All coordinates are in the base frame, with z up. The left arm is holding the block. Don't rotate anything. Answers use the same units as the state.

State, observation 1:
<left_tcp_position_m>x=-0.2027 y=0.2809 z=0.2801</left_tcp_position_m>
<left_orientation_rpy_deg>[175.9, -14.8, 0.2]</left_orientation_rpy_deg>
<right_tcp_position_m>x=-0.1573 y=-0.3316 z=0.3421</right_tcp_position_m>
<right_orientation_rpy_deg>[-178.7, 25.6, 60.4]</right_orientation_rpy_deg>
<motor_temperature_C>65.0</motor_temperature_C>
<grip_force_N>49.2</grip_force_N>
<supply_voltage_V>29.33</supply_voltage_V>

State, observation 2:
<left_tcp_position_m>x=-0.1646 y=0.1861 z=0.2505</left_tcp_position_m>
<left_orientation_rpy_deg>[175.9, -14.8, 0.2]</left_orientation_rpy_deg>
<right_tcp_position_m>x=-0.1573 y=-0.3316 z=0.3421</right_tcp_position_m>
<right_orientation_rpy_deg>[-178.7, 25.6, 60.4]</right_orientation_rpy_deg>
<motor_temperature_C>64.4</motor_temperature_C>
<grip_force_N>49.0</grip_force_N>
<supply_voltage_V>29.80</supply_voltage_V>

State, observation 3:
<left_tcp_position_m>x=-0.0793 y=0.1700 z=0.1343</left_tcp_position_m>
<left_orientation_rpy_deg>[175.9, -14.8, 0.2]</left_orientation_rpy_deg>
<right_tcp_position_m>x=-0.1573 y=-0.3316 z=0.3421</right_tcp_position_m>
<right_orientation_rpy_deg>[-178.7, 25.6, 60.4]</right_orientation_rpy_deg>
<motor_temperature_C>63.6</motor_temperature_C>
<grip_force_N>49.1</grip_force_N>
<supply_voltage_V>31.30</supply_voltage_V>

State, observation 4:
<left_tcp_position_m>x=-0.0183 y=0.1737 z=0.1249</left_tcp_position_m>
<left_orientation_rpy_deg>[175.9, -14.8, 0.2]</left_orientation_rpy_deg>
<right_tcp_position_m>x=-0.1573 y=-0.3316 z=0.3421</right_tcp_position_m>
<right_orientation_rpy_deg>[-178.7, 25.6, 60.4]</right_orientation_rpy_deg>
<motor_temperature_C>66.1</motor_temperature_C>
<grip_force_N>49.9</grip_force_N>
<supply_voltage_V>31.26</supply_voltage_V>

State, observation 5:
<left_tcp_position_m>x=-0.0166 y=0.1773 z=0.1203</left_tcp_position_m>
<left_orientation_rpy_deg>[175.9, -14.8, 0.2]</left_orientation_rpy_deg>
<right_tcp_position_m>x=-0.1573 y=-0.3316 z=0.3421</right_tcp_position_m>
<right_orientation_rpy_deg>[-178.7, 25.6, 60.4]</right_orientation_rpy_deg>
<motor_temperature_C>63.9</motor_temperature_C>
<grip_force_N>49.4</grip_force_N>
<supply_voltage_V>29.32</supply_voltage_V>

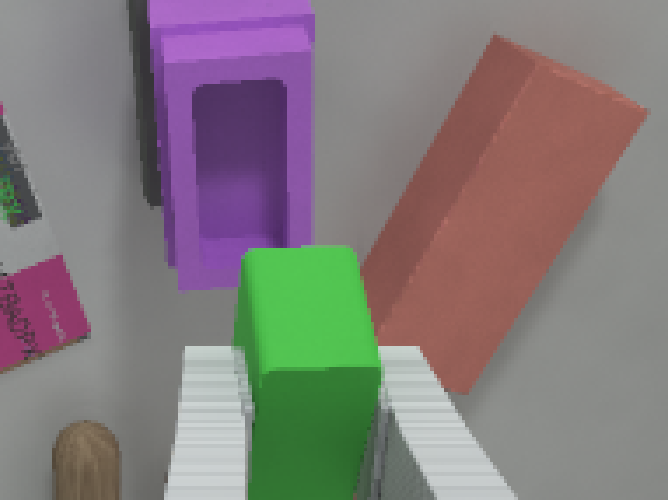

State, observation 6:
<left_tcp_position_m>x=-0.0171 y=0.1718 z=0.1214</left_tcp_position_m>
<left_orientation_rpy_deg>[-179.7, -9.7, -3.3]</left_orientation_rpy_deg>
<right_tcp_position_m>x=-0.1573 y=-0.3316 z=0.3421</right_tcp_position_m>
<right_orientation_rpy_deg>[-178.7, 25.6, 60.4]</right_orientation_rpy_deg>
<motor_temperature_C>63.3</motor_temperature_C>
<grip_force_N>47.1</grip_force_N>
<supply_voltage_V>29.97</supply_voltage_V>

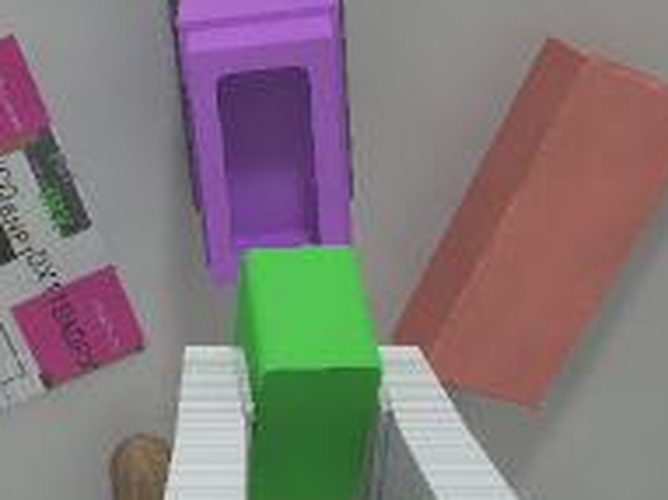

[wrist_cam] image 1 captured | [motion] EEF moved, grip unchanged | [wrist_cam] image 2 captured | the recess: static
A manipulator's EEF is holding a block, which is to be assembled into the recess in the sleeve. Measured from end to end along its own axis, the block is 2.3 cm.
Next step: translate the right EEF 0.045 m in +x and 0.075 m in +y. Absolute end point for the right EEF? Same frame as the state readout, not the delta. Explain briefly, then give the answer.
Now at x=-0.1573 y=-0.3316 z=0.3421
Move by x=0.0450 y=0.0750 z=0.0000
x: -0.1573 + 0.0450 = -0.1123
y: -0.3316 + 0.0750 = -0.2566
z: 0.3421 + 0.0000 = 0.3421
Final answer: x=-0.1123 y=-0.2566 z=0.3421
